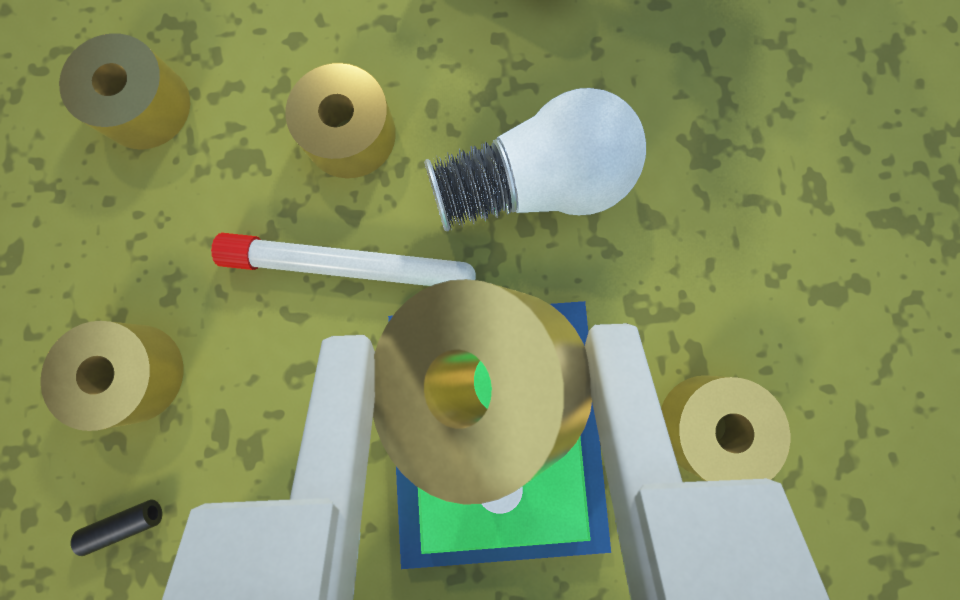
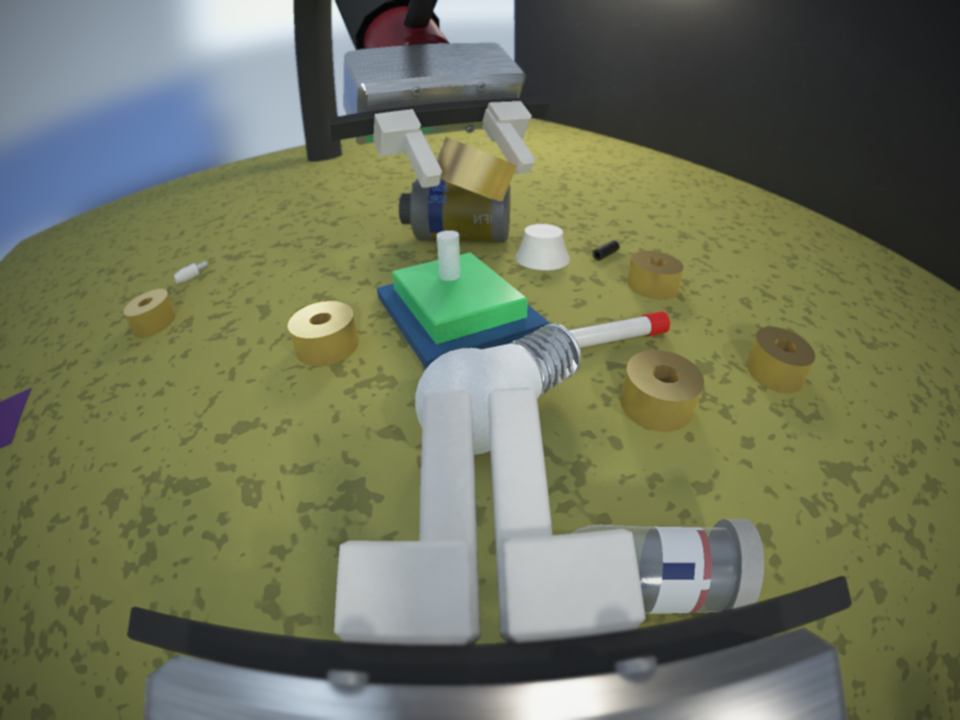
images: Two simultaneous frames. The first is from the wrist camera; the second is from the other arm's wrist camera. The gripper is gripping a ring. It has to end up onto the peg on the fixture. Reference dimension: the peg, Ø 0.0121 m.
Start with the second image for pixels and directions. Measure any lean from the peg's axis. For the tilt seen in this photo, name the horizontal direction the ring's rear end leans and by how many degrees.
Right, 24.6°

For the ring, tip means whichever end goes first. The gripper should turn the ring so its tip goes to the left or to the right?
So the tip goes to the right.

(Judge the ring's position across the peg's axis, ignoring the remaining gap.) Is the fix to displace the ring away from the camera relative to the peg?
Yes

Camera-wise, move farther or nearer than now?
Farther

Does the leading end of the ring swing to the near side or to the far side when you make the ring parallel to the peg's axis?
far side

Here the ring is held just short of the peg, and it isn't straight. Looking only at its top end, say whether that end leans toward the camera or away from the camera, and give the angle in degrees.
Away from the camera, 10.7°
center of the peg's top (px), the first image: (499, 489)
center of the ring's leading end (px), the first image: (502, 381)
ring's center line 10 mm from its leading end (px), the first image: (479, 385)
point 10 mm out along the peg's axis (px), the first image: (501, 500)
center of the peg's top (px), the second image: (447, 234)
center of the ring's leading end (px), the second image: (466, 186)
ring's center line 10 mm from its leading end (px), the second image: (474, 167)
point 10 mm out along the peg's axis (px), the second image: (446, 218)
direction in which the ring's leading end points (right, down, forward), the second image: [-0.39, 0.83, 0.39]
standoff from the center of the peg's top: 35.5 mm
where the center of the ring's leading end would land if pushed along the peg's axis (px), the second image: (468, 254)
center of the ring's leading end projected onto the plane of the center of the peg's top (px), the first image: (496, 375)

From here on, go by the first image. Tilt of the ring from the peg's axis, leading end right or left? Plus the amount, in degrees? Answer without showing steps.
26.6 degrees right

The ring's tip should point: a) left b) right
a
